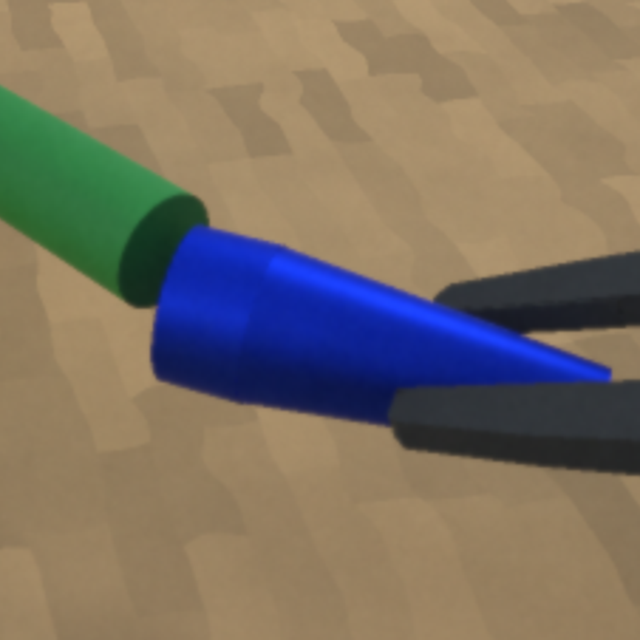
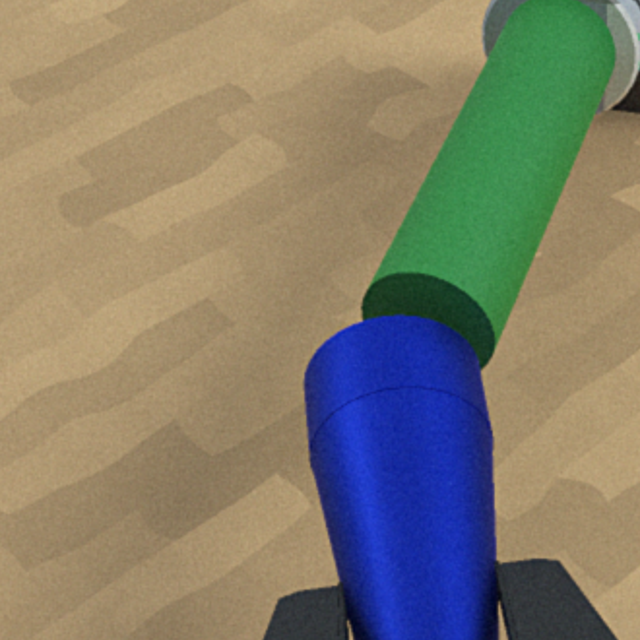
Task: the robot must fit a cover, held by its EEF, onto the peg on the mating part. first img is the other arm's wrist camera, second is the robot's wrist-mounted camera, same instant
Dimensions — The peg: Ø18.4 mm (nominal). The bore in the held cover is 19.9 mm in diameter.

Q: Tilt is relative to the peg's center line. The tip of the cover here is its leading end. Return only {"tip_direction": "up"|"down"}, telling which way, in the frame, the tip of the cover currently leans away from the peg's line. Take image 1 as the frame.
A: {"tip_direction": "down"}
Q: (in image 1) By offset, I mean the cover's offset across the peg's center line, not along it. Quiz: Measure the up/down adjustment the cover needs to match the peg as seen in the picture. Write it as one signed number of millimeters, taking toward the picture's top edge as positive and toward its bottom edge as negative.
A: +5 mm
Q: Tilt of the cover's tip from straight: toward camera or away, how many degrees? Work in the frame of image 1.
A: Toward, 18°
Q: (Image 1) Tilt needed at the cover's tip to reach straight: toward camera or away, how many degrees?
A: Away, 18°
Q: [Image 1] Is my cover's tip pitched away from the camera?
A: No.
